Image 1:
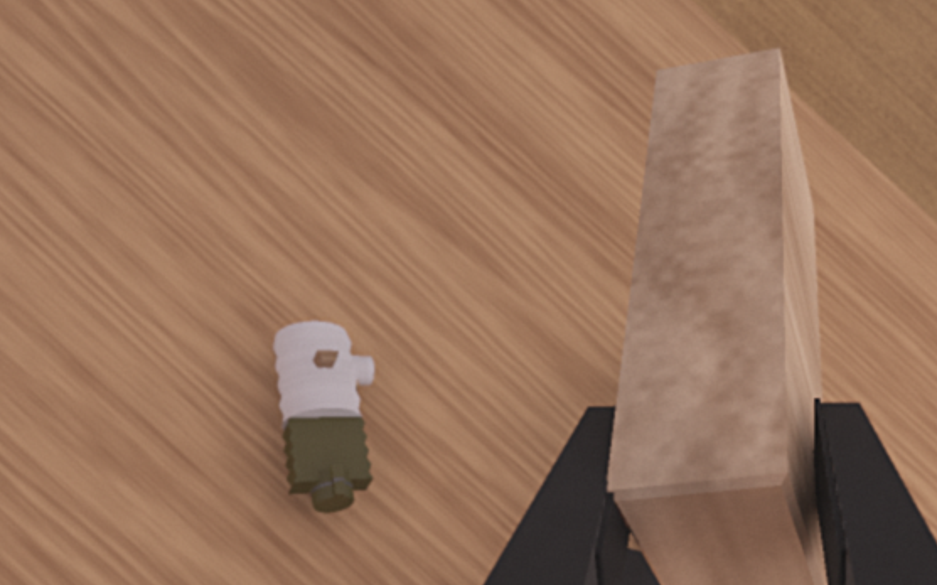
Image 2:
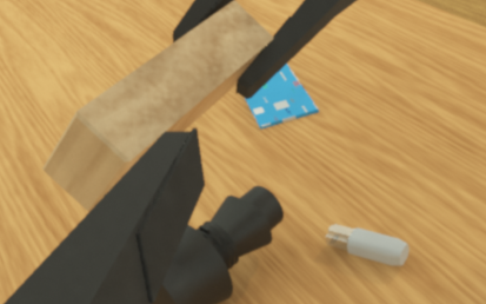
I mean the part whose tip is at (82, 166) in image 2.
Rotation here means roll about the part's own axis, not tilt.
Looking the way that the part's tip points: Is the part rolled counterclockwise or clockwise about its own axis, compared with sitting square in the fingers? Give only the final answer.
Counterclockwise
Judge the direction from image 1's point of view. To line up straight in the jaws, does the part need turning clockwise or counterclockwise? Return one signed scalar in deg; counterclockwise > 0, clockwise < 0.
-11
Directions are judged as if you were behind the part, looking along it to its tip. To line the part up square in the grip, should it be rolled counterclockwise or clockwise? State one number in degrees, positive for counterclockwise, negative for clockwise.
-11
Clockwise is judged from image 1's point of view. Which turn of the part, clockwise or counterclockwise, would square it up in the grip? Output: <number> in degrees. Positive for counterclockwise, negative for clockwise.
-11
